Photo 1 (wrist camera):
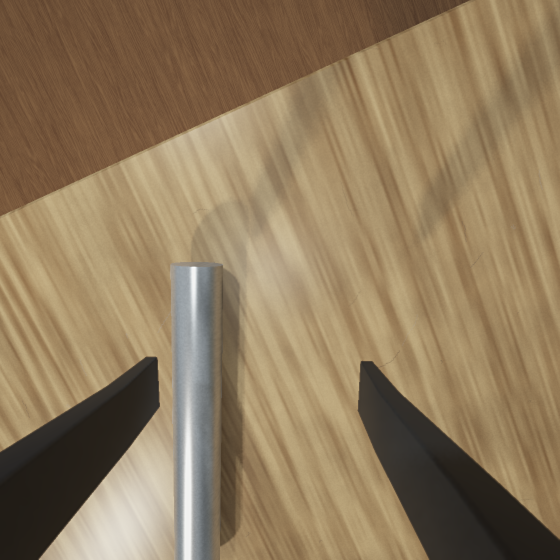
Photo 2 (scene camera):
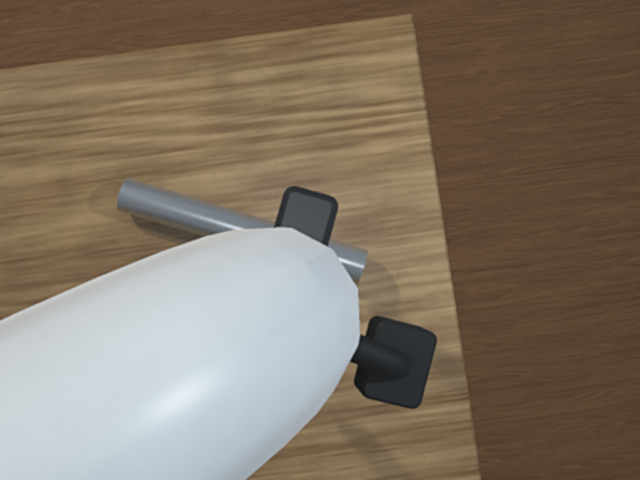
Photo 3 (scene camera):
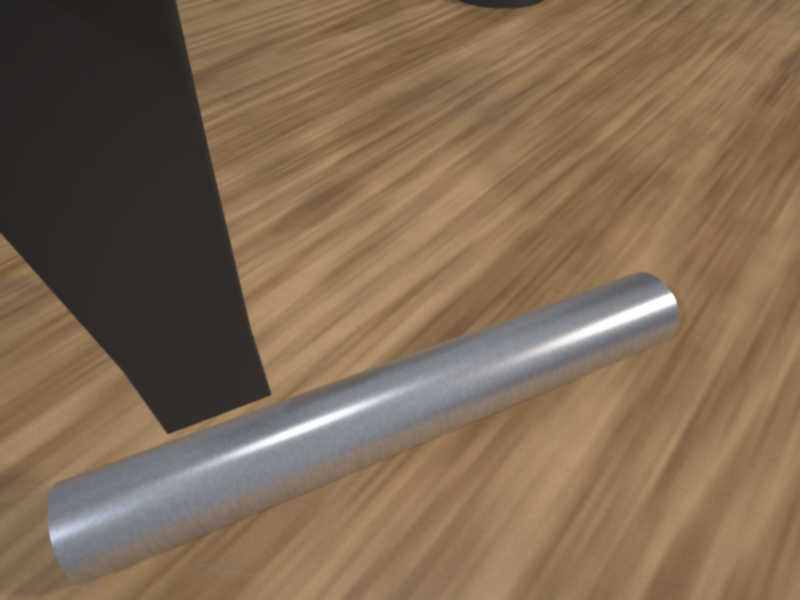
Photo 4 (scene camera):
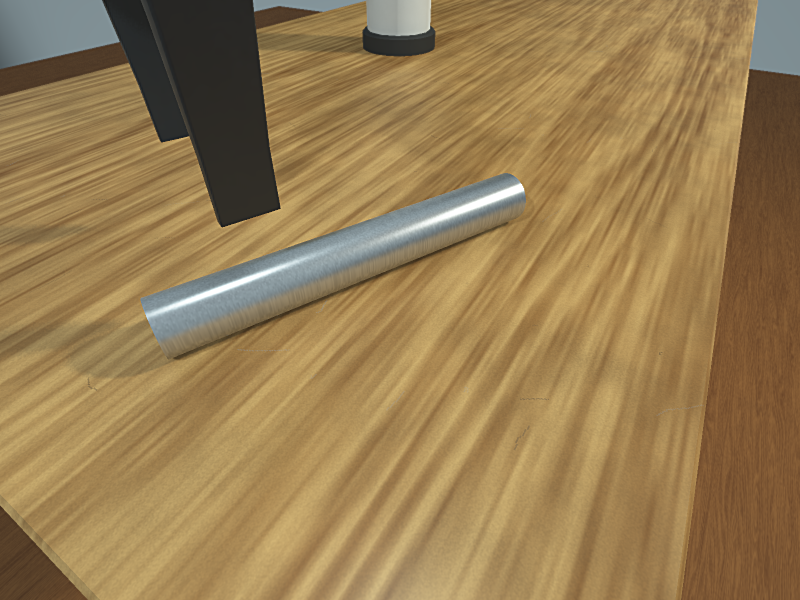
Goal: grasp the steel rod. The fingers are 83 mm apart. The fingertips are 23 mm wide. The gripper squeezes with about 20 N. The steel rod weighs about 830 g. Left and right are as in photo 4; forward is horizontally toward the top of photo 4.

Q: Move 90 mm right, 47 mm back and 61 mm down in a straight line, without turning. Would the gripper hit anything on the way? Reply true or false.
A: true
